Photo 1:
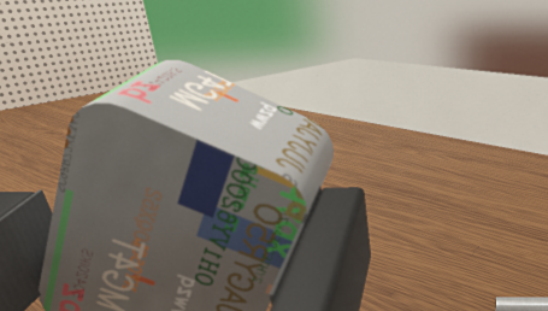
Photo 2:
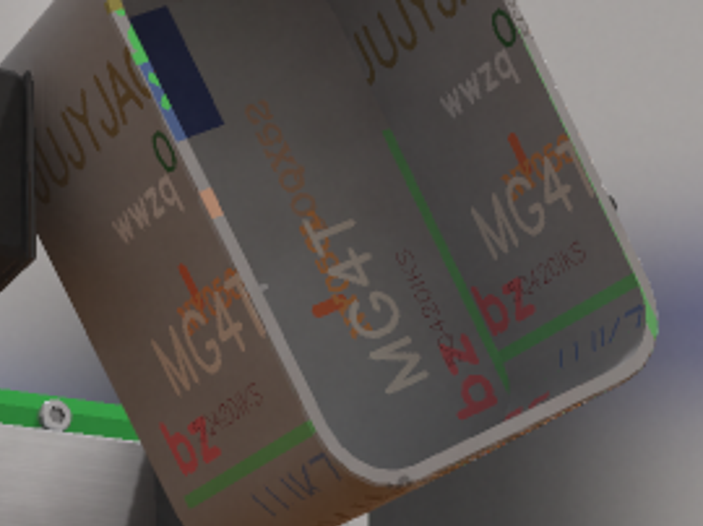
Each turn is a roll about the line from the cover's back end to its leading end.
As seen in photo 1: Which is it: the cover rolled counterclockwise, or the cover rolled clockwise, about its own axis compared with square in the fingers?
Clockwise
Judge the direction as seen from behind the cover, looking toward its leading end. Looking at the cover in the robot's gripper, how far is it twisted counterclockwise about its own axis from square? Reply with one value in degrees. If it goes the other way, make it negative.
-28
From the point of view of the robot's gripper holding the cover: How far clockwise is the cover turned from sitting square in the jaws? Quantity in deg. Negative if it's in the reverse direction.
28
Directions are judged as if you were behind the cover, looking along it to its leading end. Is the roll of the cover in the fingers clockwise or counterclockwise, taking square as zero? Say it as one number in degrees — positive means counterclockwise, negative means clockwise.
-28
